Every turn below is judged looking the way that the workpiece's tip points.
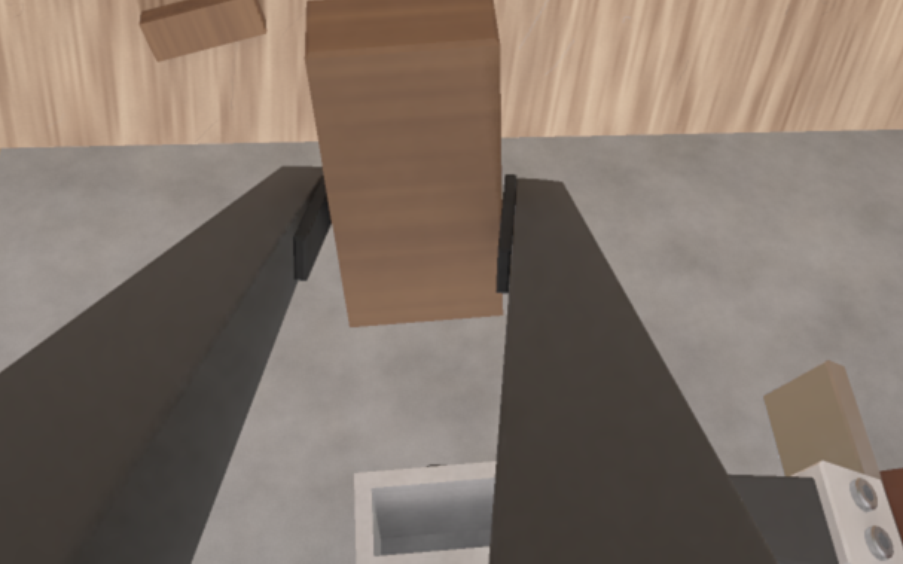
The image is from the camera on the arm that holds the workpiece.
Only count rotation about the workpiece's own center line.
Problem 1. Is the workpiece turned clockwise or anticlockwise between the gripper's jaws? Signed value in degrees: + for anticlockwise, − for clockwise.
9

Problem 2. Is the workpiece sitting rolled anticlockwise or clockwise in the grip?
anticlockwise
